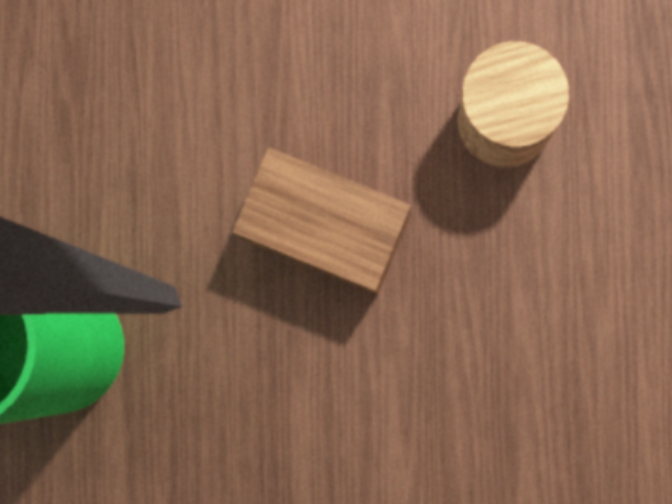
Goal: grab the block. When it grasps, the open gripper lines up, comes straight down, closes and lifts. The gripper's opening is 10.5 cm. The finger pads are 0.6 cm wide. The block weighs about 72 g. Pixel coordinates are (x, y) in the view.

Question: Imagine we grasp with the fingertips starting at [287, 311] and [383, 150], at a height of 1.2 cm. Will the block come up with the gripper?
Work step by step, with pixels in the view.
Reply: Way in: clear.
The fingers overlap it by 1.8 cm from their tips.
Width at the pads: 5.0 cm
Once gripped, the pads press on it about 5° from head-on.
Weight: about 72 g
Center of mass: [325, 223], 0.6 cm horizontally from the middle of where it's gripped
The pads can hold that.
Answer: Yes
